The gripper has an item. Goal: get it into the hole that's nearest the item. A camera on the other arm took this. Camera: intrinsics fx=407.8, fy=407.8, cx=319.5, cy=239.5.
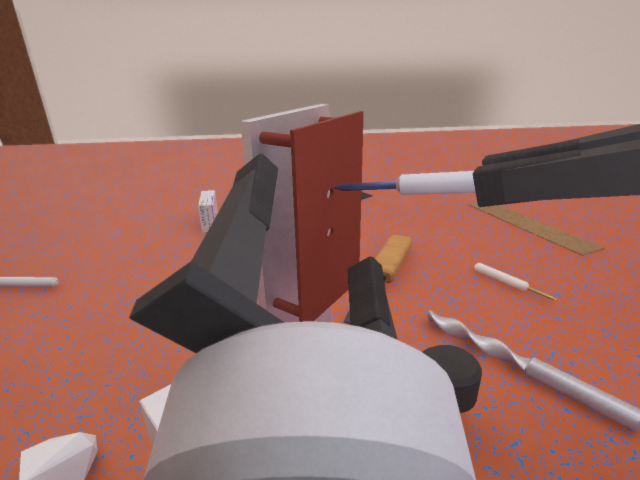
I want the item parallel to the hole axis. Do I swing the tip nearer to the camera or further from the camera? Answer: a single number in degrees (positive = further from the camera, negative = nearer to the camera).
8

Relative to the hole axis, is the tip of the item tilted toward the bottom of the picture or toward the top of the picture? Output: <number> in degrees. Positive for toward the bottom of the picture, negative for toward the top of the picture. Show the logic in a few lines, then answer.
Tip at (332, 187)
50 mm back along its center line: (451, 182)
If it were straight, that would be at (444, 209)
The difference has a component of 27.7 px toward the top of the picture
At about 2.64 px/mm, that's 27.7 / 2.64 = 10.5 mm
Its rear end leans asin(10.5 / 50) = 12° that way, so its tip points toward the bottom of the picture
=> 12
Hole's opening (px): (330, 194)
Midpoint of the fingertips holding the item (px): (481, 180)
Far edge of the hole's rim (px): (333, 194)
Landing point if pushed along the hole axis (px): (330, 187)
